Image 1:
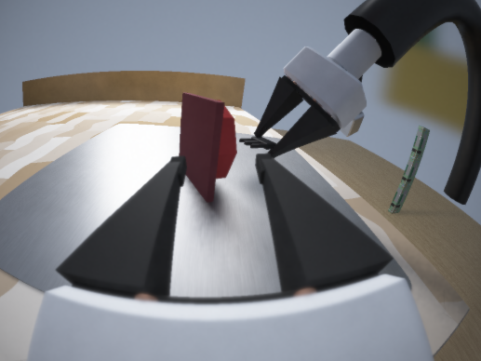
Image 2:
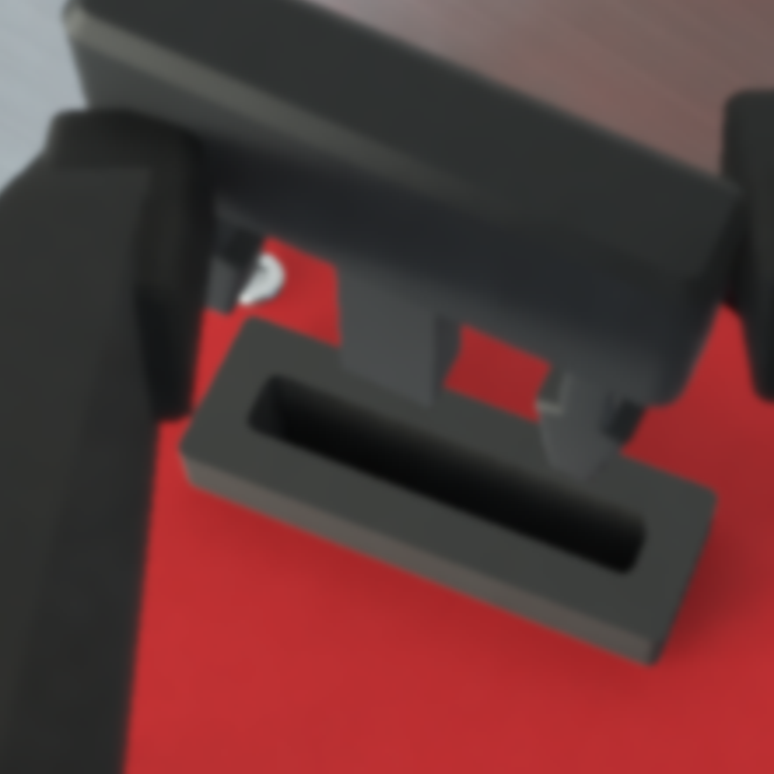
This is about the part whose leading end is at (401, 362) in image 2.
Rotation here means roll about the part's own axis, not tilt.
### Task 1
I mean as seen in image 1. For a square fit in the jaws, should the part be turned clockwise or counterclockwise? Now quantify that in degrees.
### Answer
27° clockwise

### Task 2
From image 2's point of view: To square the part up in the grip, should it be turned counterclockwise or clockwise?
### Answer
counterclockwise

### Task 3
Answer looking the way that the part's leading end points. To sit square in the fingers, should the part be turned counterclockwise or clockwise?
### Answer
counterclockwise

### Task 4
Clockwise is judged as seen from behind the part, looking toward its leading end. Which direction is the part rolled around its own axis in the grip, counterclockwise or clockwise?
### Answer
clockwise
